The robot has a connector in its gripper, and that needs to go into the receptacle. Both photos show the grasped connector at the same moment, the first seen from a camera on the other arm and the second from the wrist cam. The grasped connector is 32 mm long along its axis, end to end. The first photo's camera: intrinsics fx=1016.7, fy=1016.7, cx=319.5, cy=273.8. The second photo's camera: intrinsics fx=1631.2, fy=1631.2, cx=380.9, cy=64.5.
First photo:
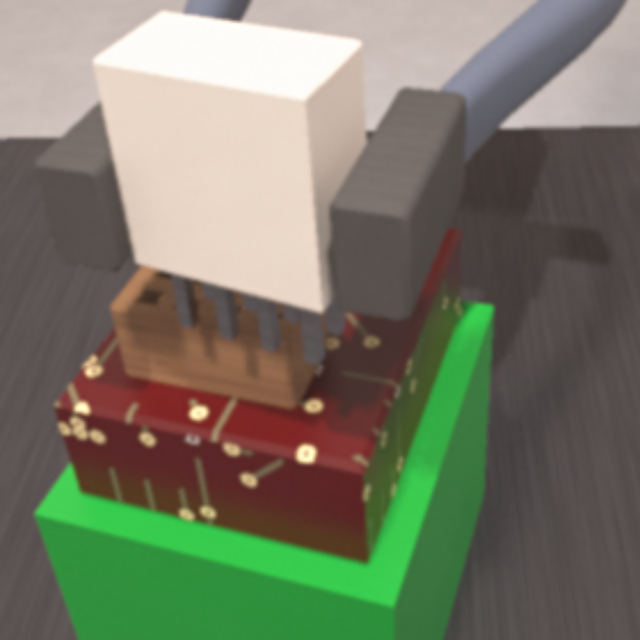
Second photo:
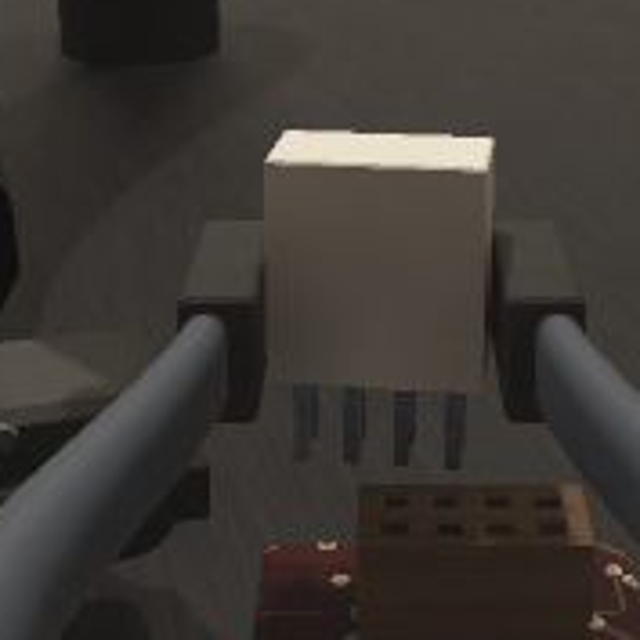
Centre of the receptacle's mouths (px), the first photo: (217, 292)
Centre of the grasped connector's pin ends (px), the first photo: (262, 326)
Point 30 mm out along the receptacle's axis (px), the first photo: (181, 57)
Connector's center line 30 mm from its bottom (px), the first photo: (229, 71)
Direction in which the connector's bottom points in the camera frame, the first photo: [0.06, 0.80, 0.60]
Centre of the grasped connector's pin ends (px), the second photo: (380, 450)
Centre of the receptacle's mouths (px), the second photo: (472, 513)
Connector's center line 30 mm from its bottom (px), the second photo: (381, 168)
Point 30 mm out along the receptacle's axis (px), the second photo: (476, 223)
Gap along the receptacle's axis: 3.0 mm
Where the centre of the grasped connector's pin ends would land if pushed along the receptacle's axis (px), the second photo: (380, 477)
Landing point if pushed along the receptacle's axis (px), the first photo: (265, 347)
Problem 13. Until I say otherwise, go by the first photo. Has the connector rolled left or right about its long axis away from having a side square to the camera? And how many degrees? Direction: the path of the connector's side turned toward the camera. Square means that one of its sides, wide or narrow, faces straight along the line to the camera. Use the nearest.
Left, 34°
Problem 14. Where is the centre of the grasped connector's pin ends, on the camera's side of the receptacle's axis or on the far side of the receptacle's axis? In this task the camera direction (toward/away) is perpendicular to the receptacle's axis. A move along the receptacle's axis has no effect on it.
Camera's side
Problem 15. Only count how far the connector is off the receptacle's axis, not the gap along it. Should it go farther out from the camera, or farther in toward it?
Farther out from the camera, 10.9 mm.
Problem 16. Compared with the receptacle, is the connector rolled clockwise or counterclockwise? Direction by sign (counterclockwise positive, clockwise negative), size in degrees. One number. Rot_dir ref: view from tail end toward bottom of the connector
-7
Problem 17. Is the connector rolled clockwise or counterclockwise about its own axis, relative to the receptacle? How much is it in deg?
Clockwise, 7°
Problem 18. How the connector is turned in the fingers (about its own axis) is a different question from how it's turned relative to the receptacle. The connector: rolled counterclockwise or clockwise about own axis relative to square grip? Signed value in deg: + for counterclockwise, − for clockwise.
-7
